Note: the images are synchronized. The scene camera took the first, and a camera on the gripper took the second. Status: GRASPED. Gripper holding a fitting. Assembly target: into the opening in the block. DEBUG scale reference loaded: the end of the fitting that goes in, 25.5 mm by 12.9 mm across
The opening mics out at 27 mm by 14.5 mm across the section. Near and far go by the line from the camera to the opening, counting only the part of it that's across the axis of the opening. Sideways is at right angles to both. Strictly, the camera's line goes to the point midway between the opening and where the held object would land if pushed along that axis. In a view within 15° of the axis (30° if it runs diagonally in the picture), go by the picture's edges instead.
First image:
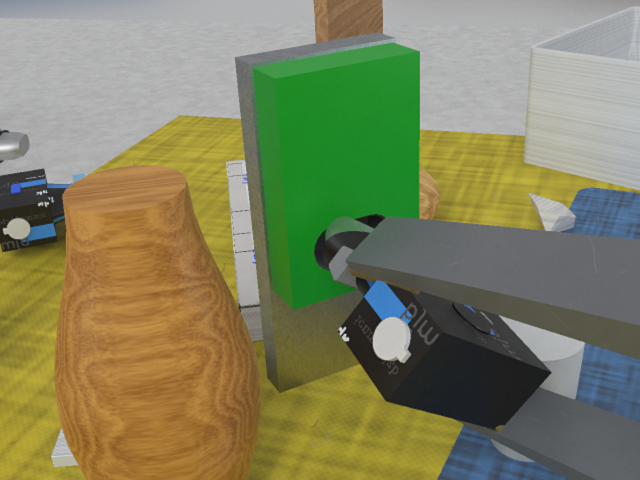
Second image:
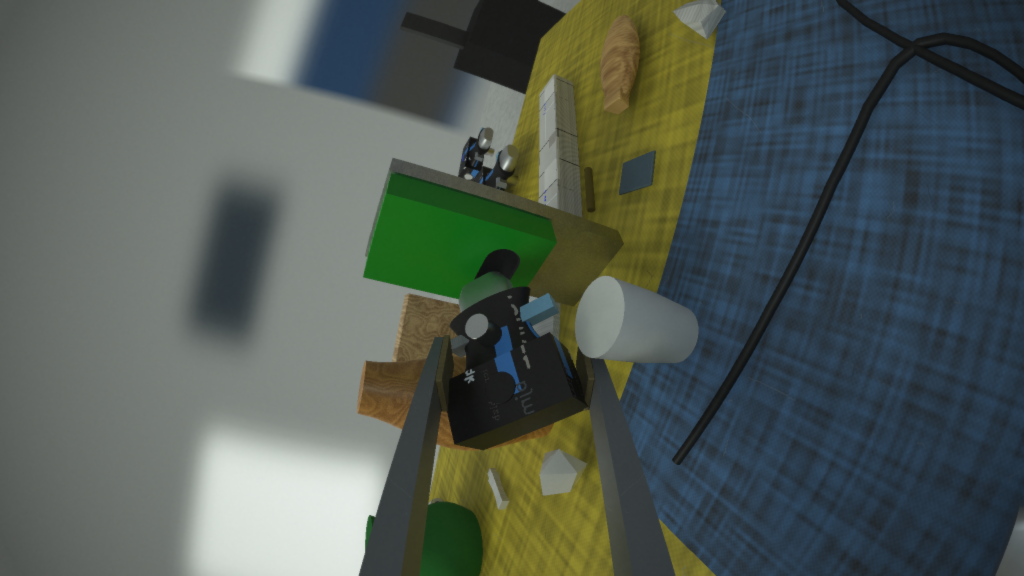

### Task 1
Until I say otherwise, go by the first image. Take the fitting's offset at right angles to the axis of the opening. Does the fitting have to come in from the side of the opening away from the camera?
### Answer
No

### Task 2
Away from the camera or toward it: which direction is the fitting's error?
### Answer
Toward the camera.

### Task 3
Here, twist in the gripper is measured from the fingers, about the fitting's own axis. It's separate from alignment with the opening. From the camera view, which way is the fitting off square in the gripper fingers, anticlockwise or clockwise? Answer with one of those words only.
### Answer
anticlockwise

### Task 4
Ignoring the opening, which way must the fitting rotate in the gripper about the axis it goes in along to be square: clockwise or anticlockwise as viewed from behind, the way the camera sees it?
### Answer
clockwise

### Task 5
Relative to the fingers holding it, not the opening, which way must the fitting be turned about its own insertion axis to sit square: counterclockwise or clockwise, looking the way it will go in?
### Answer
Clockwise

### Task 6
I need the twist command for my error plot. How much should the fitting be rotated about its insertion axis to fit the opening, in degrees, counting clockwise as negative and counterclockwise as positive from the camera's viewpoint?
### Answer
37°

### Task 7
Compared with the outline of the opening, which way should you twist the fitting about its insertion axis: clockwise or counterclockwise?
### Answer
Twist it counterclockwise.

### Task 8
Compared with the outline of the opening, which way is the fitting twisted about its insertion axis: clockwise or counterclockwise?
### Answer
It's twisted clockwise.

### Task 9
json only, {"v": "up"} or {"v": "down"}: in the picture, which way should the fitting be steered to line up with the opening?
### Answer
{"v": "down"}

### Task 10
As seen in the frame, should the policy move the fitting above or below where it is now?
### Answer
Below

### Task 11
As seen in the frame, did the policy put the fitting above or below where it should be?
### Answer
Above

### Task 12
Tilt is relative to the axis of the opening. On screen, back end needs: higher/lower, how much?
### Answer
Higher, 10°

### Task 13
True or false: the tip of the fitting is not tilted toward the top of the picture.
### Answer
False

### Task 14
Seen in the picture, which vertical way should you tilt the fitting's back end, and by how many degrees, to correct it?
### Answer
Up, 10°

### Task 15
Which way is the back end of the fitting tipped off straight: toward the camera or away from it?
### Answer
The back end is tipped away from the camera.
